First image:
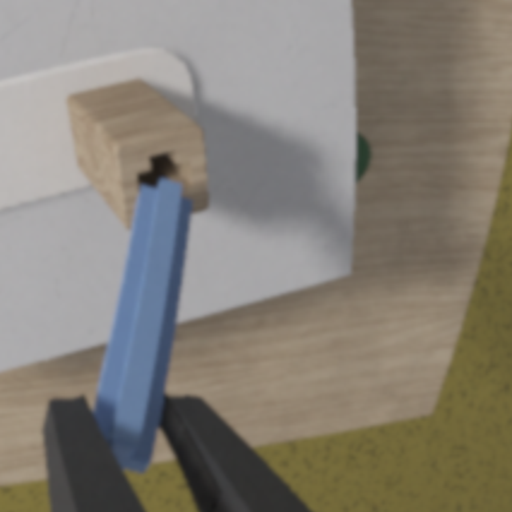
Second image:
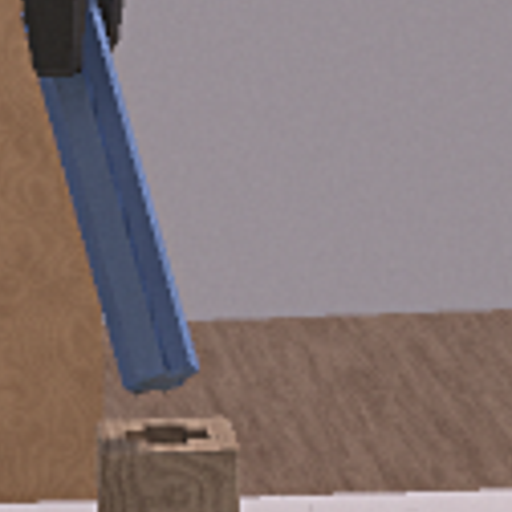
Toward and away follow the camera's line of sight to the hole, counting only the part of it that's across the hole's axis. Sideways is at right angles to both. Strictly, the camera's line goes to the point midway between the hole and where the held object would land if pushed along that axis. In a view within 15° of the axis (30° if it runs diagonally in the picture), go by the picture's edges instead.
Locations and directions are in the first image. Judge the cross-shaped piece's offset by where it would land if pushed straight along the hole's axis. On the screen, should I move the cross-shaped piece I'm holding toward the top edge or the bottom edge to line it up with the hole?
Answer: top

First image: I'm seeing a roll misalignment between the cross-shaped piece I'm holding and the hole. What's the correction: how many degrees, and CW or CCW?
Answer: 17° CCW

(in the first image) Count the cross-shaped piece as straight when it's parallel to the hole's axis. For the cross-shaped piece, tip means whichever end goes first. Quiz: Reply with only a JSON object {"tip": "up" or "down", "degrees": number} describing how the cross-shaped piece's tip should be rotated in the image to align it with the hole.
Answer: {"tip": "down", "degrees": 32}

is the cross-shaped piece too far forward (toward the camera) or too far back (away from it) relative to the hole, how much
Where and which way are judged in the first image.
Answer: too far forward, 1 mm

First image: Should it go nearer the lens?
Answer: No

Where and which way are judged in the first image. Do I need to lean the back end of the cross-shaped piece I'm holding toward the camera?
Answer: No.

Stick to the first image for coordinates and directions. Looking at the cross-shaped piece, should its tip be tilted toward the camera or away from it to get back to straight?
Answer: toward

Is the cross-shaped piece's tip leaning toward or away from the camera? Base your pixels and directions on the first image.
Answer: It's leaning away from the camera.
